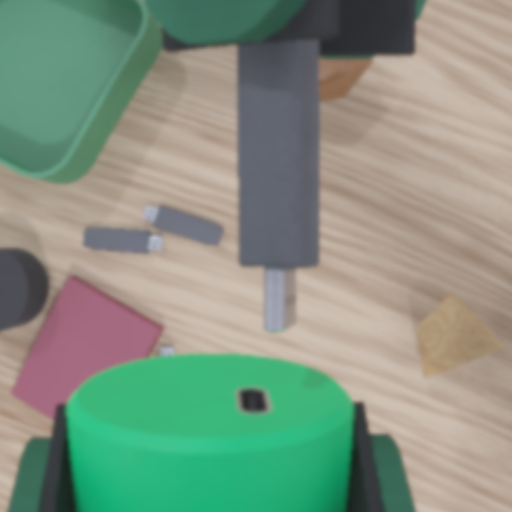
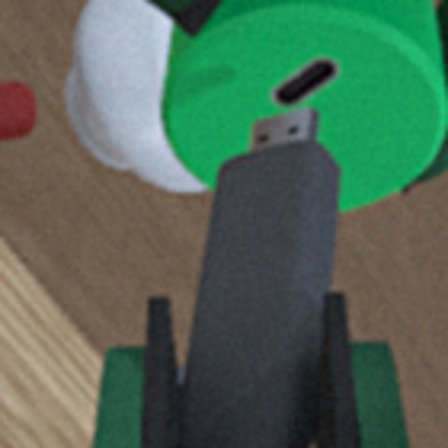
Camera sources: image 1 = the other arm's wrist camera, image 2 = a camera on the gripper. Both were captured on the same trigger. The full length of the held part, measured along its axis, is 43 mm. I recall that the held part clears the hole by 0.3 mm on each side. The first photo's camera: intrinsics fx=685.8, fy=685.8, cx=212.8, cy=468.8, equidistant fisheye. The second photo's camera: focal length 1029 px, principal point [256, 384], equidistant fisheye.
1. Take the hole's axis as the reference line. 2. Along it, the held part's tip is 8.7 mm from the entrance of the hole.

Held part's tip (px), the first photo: [280, 328]
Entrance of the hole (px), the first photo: [253, 400]
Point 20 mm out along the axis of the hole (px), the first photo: [254, 229]
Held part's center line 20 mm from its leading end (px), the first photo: [280, 153]
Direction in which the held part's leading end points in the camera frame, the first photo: [0.01, 0.95, 0.31]
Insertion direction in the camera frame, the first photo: [0.01, 0.91, 0.42]
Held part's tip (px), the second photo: [286, 119]
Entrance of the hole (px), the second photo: [304, 82]
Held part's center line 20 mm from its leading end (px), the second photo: [266, 268]
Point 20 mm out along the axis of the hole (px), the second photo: [304, 208]
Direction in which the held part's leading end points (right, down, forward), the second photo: [0.11, -0.88, 0.46]
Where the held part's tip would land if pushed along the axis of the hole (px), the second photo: [287, 69]
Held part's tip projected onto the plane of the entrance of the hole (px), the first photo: [278, 400]
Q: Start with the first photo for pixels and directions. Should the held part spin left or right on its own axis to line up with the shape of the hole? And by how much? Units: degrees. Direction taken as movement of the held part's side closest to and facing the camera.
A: 19° right
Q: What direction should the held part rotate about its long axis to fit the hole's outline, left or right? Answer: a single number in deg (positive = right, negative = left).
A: 19
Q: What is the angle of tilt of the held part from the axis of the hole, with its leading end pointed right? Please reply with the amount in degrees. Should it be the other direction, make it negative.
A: 1
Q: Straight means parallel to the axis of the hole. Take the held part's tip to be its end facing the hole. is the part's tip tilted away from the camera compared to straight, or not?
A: no
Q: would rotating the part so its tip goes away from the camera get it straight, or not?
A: yes
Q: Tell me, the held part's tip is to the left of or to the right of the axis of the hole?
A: Right
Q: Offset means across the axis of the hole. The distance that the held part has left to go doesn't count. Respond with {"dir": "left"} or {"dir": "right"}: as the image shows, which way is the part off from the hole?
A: {"dir": "right"}
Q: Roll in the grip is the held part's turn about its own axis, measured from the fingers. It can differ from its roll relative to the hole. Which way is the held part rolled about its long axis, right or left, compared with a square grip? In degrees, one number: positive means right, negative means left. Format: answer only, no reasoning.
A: 28
